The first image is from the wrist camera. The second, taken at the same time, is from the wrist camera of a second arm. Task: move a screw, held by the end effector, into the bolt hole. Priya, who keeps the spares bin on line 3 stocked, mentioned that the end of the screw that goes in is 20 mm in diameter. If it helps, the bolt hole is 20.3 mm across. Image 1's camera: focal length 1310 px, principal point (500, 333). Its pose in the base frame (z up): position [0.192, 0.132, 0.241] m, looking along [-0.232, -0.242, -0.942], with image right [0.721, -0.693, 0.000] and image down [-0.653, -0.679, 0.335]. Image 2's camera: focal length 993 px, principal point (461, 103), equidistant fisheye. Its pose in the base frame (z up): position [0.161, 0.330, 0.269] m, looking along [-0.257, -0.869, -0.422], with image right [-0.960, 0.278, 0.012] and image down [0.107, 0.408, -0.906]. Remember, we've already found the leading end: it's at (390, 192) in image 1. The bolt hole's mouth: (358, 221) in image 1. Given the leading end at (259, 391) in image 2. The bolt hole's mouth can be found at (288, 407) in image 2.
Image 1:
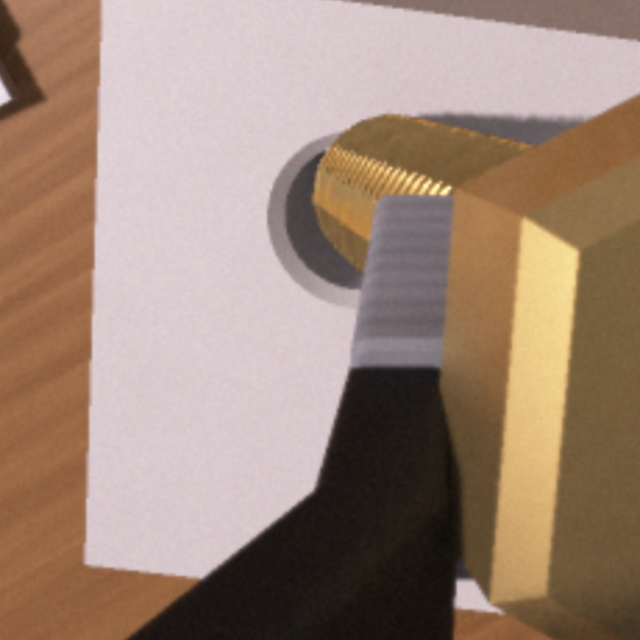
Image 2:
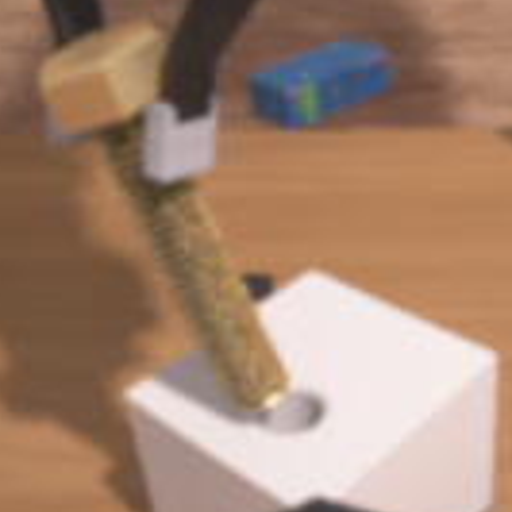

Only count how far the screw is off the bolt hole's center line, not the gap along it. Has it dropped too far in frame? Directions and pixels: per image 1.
No
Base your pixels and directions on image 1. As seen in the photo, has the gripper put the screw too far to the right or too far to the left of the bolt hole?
It has put it too far to the right.
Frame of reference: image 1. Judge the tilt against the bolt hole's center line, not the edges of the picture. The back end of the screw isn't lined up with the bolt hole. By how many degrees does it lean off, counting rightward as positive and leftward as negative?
+16°
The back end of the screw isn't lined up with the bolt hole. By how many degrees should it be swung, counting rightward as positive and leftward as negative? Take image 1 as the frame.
-16°
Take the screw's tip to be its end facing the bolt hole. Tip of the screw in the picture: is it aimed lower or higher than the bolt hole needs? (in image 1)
lower
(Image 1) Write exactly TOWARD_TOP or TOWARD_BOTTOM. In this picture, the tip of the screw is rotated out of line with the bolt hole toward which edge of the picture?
TOWARD_BOTTOM
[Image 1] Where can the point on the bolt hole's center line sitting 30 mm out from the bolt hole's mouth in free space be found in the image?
(331, 290)
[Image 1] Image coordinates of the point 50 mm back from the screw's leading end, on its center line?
(498, 249)
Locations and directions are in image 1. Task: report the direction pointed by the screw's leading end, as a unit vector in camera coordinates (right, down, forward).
[-0.27, -0.20, 0.94]
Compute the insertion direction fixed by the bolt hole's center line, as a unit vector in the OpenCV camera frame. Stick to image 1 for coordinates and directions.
[0.00, -0.34, 0.94]
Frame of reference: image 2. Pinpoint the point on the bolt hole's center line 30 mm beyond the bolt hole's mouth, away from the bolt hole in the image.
(279, 326)
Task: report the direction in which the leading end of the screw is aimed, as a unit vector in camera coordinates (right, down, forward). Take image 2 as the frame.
[0.29, 0.88, 0.39]
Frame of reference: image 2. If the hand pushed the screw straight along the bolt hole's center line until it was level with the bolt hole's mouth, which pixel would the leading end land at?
(262, 412)
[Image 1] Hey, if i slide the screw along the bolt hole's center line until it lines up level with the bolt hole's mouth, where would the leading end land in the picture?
(395, 177)
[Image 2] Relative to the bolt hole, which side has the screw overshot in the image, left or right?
Left
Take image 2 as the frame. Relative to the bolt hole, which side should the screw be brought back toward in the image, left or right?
Right
